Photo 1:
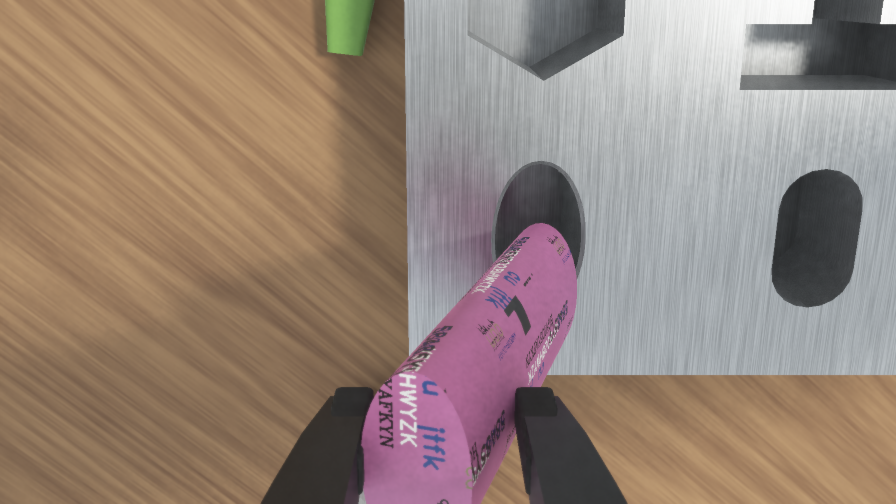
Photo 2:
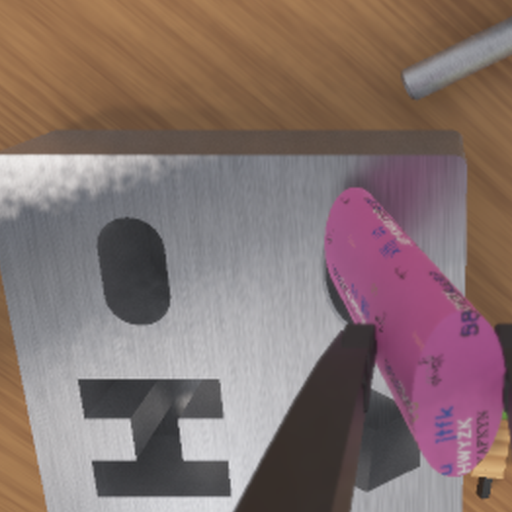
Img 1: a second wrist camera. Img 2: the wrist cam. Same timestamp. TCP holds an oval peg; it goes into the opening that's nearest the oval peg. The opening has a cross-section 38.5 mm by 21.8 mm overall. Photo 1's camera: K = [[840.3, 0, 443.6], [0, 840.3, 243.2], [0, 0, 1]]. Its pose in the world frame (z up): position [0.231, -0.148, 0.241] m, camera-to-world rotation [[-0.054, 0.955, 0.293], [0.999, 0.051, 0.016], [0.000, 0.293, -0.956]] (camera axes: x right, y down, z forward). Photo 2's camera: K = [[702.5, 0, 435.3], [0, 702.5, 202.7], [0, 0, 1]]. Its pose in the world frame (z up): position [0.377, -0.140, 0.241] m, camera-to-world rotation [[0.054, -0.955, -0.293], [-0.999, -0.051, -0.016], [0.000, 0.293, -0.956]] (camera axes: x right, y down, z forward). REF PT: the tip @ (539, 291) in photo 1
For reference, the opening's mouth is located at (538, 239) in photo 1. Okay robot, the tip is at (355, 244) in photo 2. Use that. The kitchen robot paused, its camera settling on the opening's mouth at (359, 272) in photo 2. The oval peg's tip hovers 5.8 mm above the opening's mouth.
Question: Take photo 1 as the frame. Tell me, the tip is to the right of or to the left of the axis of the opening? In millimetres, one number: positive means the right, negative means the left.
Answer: -3.8

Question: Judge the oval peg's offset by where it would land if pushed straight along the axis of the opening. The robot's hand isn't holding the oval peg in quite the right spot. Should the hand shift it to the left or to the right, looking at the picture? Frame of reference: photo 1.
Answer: It should shift it to the right.

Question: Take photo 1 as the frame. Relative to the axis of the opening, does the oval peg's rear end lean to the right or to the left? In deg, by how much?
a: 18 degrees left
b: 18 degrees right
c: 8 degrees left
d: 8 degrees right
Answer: a

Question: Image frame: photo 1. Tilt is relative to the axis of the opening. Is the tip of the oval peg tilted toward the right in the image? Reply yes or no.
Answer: yes

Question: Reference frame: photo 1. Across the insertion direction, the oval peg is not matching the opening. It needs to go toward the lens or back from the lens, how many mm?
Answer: Toward the lens, 11.0 mm.

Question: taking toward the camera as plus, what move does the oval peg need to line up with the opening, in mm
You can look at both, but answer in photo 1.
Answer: +11.0 mm

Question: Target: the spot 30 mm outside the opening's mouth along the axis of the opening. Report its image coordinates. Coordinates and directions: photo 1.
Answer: (553, 279)

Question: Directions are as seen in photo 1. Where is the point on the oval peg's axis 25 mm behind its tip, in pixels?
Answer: (514, 328)

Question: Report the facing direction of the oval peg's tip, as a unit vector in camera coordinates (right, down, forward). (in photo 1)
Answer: [0.33, -0.28, 0.90]

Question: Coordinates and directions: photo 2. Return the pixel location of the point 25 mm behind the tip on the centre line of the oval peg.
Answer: (376, 275)

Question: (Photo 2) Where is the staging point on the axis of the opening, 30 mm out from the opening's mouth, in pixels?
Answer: (347, 315)

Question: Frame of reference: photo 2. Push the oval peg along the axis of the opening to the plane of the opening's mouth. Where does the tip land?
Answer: (357, 237)

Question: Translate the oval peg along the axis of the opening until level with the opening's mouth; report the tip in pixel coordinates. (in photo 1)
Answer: (537, 283)
